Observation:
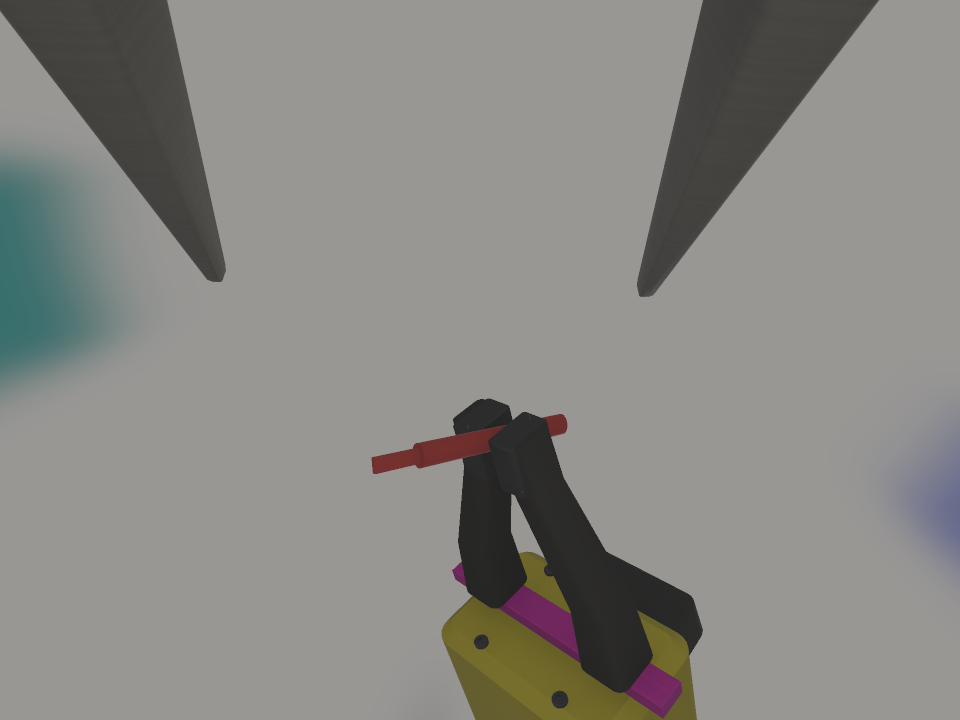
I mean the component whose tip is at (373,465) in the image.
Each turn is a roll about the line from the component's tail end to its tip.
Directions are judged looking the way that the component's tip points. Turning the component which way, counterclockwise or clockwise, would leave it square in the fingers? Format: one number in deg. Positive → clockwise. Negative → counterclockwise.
-16
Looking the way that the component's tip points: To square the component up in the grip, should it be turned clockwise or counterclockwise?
counterclockwise
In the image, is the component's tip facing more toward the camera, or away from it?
toward
